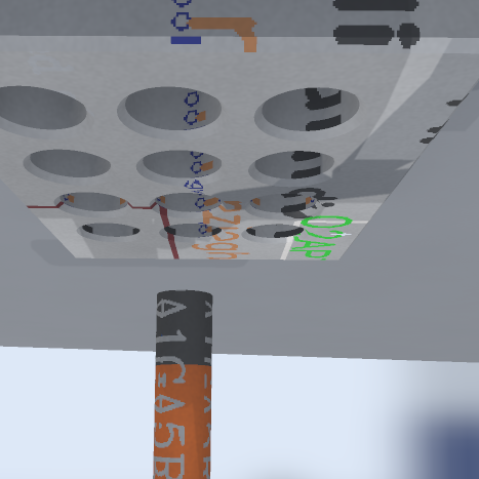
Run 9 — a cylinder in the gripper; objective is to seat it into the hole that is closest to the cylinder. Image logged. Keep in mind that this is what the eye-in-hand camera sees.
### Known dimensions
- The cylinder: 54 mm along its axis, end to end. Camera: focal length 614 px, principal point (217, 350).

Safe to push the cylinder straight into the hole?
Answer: Yes. It's lined up and straight, so guide it straight in.
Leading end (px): (184, 295)
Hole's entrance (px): (188, 206)
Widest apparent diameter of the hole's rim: 67 px
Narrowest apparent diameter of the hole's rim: 22 px
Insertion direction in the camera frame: [0.01, -1.00, 0.10]
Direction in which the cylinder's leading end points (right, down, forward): [0.01, -0.99, 0.10]

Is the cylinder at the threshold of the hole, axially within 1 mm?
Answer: No
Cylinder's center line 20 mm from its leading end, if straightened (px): (183, 407)
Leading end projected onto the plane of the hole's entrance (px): (186, 206)
